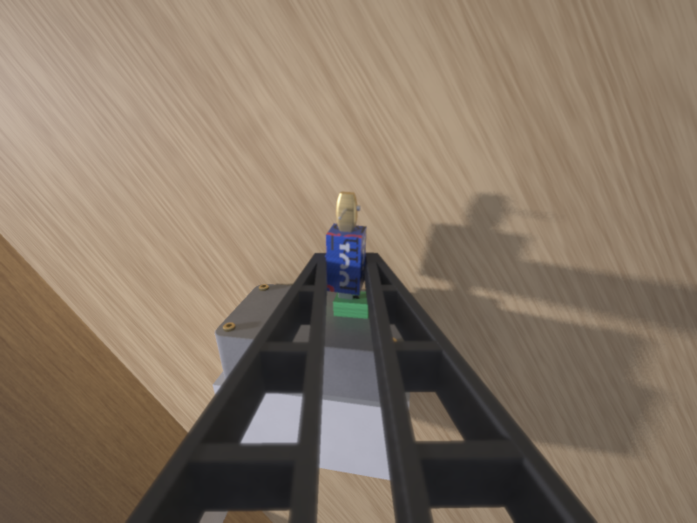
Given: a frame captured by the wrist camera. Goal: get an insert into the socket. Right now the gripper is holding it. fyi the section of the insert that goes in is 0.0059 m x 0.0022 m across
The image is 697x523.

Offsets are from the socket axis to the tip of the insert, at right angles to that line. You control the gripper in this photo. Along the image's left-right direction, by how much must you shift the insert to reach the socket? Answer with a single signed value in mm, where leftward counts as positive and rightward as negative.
-2.6 mm
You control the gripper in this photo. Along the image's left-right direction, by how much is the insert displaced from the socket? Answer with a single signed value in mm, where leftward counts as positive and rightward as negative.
+2.6 mm
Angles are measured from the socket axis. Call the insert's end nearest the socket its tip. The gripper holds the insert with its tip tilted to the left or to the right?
The tip is tilted to the left.
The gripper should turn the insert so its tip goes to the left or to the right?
So the tip goes to the right.
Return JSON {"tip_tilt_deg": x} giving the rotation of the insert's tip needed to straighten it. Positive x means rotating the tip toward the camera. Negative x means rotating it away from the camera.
{"tip_tilt_deg": 4}
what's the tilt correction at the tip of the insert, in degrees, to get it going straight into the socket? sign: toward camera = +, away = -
+4°
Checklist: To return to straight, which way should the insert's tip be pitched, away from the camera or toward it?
The tip should be pitched 4° toward the camera.
